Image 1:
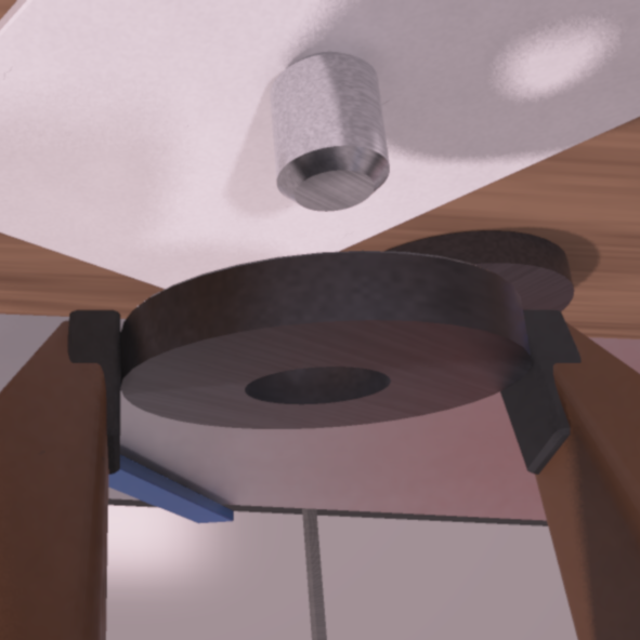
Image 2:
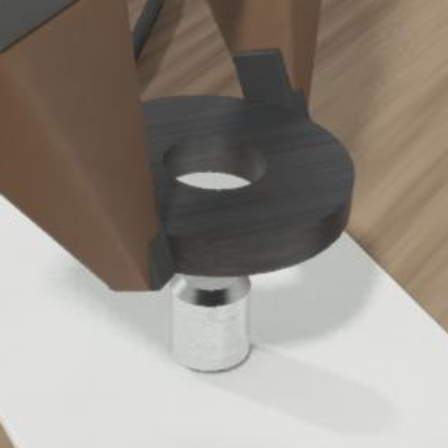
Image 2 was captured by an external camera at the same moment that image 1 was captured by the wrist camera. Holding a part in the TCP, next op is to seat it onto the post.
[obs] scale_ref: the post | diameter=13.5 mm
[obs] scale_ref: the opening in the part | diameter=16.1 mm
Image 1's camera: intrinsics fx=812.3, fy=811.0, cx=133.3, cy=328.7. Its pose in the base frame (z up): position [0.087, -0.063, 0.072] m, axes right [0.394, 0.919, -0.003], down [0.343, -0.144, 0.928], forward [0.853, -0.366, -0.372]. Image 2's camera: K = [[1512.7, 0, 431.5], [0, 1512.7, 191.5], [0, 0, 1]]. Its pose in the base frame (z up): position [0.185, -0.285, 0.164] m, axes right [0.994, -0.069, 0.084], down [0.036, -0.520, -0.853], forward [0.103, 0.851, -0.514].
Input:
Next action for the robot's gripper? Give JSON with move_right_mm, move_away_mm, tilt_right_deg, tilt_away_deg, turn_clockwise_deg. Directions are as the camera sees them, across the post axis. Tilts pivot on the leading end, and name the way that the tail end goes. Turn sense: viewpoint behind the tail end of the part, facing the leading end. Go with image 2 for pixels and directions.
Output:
{"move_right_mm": -0.2, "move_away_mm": 4.2, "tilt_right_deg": -2, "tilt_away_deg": 1, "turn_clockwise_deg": 0}
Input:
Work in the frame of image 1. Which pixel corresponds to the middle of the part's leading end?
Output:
x=311, y=330
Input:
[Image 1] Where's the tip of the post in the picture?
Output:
x=334, y=191
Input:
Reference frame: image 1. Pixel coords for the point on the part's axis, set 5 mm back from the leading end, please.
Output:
x=315, y=372
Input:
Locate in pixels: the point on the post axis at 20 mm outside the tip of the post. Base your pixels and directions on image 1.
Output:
x=349, y=346
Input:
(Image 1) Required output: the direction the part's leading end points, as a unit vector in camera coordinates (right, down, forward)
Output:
[-0.01, -0.94, 0.33]
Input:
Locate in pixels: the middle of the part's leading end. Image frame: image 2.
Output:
x=212, y=198
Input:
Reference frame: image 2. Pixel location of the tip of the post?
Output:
x=210, y=273
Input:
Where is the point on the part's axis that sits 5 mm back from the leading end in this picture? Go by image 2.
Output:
x=214, y=171
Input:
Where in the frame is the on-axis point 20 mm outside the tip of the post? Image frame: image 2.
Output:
x=211, y=170
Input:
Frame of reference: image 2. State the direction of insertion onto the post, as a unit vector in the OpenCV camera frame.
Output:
[-0.08, 0.85, 0.51]
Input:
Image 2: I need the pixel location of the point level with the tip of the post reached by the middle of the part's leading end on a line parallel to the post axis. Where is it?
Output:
x=211, y=288
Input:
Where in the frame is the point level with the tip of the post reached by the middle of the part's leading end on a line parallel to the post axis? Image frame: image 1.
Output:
x=300, y=200
